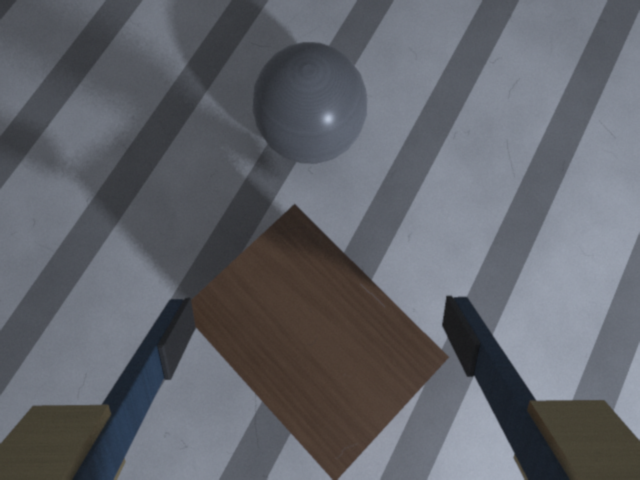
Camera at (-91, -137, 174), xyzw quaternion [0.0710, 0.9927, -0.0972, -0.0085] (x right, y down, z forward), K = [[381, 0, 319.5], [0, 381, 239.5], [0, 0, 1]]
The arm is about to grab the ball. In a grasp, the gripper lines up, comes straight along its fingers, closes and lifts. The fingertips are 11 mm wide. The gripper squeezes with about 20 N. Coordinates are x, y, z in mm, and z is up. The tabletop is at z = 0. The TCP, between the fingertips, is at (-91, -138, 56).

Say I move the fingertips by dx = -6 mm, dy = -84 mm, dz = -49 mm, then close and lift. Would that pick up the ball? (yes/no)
yes

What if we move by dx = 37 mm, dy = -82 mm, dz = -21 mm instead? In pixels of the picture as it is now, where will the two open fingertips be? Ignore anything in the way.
(100, 116) and (292, 115)

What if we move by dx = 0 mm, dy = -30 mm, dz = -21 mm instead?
(205, 230) and (409, 229)

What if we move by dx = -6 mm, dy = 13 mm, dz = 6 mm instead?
(211, 356) and (480, 353)

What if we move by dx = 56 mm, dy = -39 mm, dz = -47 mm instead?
(92, 241) and (265, 240)

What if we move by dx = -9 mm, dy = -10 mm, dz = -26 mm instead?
(237, 282) and (439, 280)

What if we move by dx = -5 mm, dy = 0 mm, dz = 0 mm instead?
(209, 310) and (459, 308)

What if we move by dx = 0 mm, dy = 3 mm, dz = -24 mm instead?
(215, 322) and (424, 320)
